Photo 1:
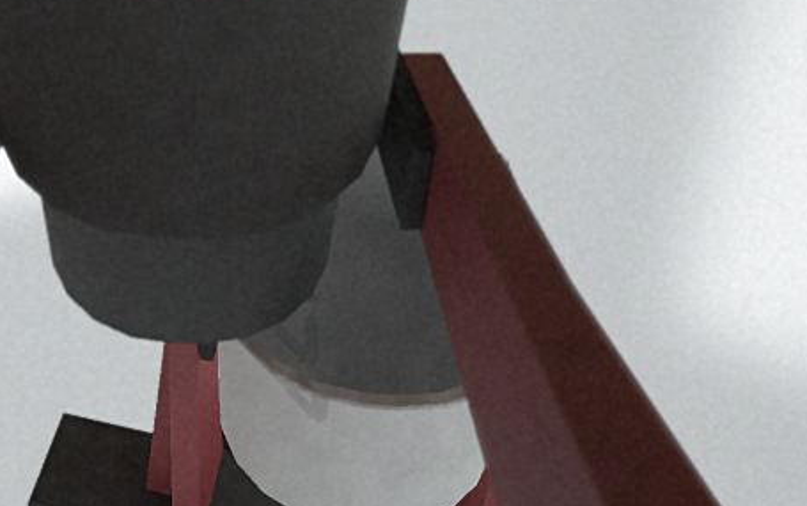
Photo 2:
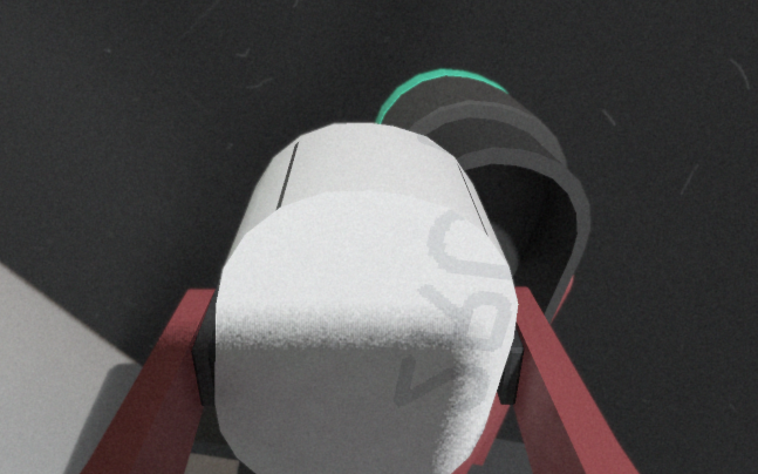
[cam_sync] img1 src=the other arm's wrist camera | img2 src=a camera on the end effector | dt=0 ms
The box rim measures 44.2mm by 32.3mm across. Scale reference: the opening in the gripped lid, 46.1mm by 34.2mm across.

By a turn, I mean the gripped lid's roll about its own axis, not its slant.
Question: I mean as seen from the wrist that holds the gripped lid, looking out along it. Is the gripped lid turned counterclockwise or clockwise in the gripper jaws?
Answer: clockwise
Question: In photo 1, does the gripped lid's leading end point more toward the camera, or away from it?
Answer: toward
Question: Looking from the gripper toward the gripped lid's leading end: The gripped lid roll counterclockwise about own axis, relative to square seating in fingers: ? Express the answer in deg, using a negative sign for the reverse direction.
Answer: -8
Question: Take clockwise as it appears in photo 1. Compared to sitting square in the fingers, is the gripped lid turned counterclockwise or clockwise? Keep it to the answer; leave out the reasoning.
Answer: counterclockwise
